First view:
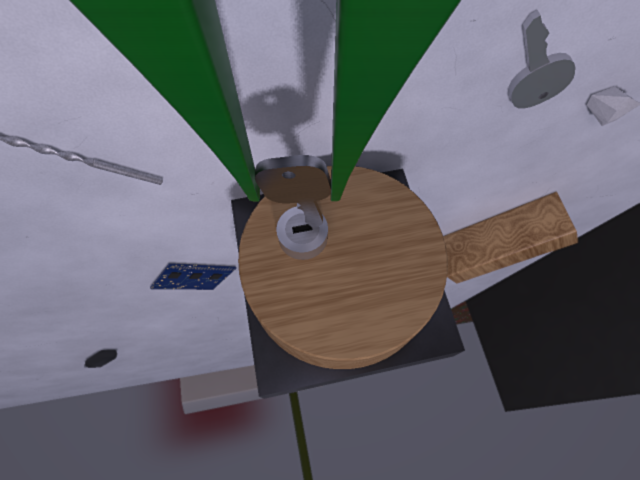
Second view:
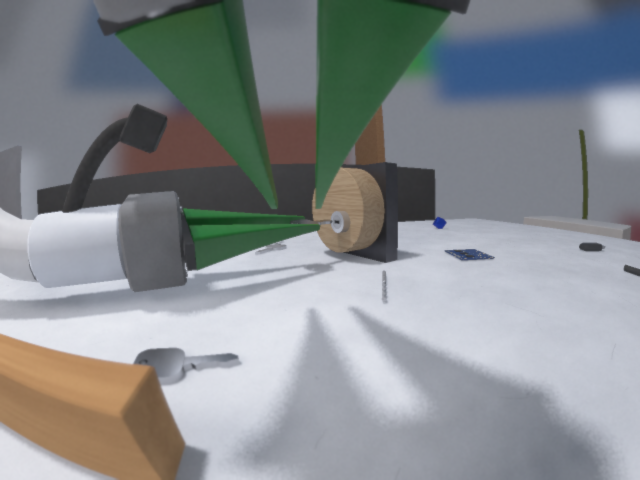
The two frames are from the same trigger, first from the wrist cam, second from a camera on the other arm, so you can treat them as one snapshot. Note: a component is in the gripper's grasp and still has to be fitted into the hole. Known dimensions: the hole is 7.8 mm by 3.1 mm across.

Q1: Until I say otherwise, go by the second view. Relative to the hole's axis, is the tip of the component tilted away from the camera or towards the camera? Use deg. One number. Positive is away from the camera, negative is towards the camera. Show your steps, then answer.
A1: If it were straight, the component would be seen about 55° from end-on
It's seen about 44° from end-on
Its back end leans 55 - 44 = 11° towards the camera, so its tip points away from the camera
Final answer: 11

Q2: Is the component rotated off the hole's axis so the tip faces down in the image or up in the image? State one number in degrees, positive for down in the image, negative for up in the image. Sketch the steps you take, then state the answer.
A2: Tip at [331, 221]
20 mm back along its center line: [315, 223]
If it were straight, that would be at [313, 223]
The difference has a component of 0.8 px down in the image
At about 1.12 px/mm, that's 0.8 / 1.12 = 0.7 mm
Its back end leans asin(0.7 / 20) = 2° that way, so its tip points up in the image
Final answer: -2

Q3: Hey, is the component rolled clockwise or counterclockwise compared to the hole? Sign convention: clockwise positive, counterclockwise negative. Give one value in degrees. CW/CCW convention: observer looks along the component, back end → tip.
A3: 12

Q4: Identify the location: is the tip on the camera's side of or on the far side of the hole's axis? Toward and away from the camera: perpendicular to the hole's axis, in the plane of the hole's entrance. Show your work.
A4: The second view: tip at [331, 221], hole at [336, 222]
The first view: tip at [315, 224], hole at [302, 228]
Let g be the gap along the axis, d the offset away from the second view's camera, and s the offset downward in the second view
s ≈ -1.0 mm
In the second view it looks 5.1 mm out along the axis: 0.81 g + 0.59 d = 5.1
In the first view it looks 5.1 mm across the axis (right is positive): 0.98 d - 0.21 s = 5.1
Solving: g = 2.7 mm, d = 5.0 mm
Final answer: far side

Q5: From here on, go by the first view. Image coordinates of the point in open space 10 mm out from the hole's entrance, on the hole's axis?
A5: [301, 216]

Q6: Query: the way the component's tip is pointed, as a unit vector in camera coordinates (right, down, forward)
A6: [0.18, 0.37, 0.91]

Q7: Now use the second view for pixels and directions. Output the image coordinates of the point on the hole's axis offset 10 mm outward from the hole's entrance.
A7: [328, 222]

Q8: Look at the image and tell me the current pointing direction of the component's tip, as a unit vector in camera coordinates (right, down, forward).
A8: [0.74, -0.13, 0.66]

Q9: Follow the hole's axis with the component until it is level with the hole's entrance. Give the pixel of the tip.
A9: [333, 221]

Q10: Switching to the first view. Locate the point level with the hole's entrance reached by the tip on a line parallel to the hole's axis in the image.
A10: [315, 227]

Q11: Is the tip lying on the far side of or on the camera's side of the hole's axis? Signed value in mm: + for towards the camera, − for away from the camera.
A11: -0.2
